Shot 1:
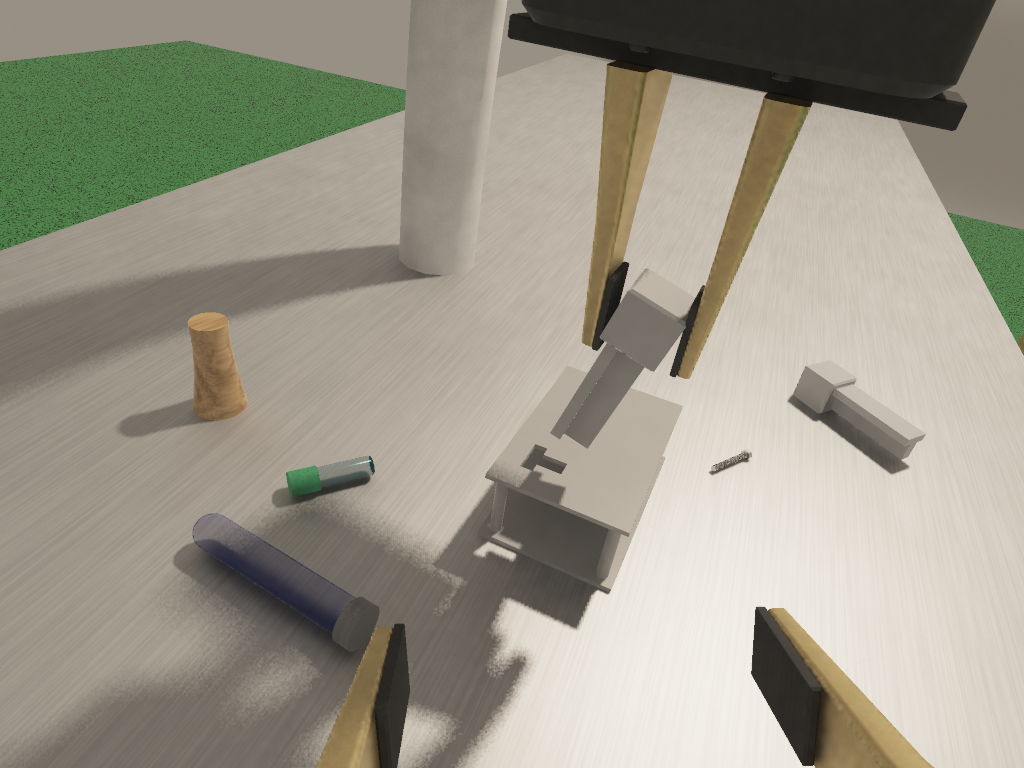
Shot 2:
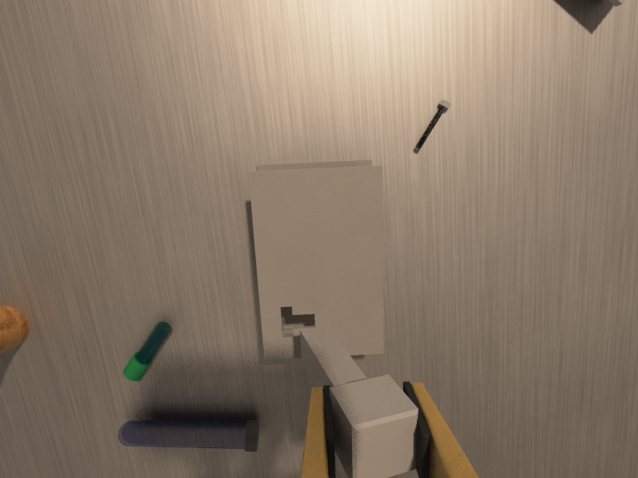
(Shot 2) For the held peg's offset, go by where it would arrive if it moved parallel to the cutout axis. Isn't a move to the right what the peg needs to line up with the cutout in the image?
No
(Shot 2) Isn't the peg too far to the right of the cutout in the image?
Yes
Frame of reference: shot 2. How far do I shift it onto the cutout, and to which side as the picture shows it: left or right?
8.6 mm to the left
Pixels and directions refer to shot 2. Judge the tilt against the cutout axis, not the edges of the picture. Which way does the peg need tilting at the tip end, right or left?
Right
